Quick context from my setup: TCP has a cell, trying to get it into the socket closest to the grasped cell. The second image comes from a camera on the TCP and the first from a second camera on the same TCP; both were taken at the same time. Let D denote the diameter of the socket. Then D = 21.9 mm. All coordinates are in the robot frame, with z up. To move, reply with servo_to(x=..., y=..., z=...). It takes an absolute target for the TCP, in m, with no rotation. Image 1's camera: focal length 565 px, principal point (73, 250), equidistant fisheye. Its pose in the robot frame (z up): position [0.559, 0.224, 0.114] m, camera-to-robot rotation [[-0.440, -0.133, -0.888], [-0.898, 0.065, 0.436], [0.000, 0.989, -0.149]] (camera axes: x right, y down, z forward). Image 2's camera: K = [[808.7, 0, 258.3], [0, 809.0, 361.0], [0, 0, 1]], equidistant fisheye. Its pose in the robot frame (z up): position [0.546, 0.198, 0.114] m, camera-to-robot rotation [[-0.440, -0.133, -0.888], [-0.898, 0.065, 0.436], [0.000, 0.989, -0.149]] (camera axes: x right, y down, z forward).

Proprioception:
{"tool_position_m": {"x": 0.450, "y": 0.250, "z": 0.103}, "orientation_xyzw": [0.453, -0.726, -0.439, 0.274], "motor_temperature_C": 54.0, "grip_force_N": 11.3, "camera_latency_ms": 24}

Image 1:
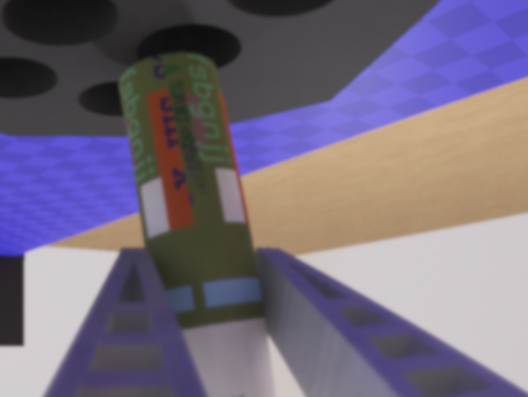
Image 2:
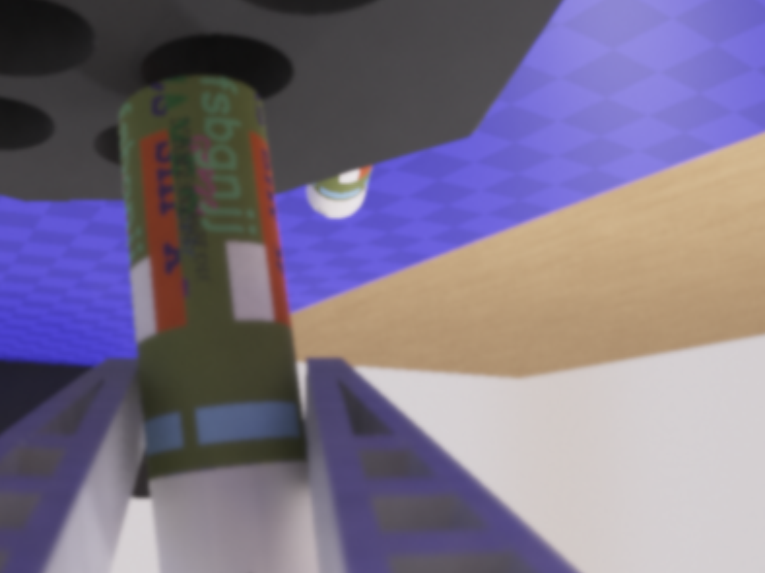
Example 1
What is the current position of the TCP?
{"x": 0.450, "y": 0.250, "z": 0.103}

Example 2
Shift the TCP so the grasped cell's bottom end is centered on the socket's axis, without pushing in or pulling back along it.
servo_to(x=0.453, y=0.244, z=0.103)
